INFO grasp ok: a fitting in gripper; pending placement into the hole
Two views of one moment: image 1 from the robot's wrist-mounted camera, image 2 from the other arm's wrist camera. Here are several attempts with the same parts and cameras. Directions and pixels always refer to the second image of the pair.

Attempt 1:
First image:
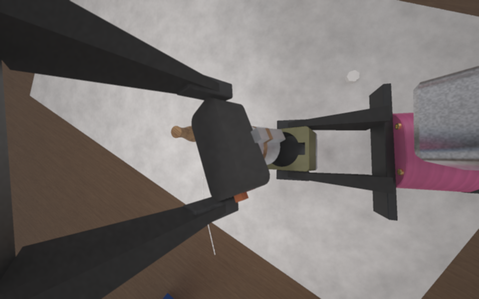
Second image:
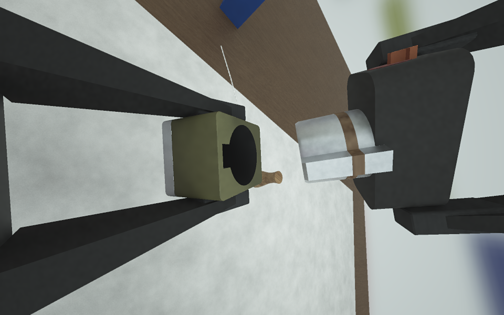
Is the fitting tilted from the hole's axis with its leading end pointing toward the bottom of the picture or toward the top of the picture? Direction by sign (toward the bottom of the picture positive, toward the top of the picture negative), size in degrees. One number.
7
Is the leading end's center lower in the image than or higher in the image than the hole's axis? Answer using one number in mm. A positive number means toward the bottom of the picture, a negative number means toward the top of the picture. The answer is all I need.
0.1
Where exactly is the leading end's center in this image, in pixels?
[300, 152]
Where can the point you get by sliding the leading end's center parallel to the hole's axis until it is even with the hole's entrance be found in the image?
[246, 155]

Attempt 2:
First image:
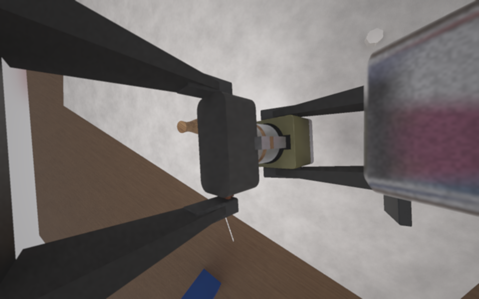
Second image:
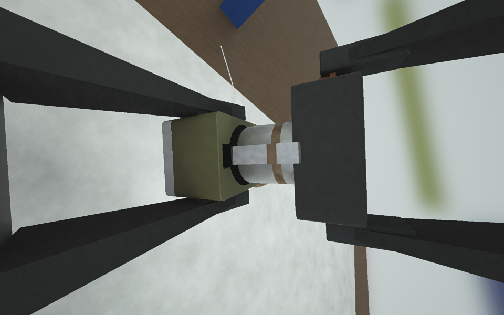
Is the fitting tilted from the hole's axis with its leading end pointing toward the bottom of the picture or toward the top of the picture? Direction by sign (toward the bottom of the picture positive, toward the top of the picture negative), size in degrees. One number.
0
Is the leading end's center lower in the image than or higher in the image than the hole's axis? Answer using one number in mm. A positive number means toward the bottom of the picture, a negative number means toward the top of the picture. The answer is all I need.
0.0
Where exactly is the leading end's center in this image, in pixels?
[249, 155]
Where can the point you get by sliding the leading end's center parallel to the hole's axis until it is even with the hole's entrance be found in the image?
[245, 155]

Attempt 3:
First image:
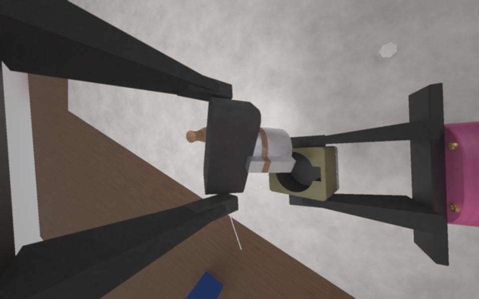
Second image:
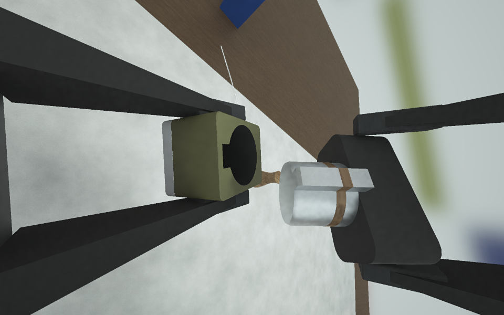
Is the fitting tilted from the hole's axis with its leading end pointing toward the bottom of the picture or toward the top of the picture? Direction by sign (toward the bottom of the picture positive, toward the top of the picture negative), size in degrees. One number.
-2
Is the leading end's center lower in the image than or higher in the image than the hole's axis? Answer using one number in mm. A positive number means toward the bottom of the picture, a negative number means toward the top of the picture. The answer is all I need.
19.0
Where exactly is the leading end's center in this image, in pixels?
[285, 192]
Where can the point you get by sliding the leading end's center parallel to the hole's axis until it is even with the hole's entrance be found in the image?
[244, 190]
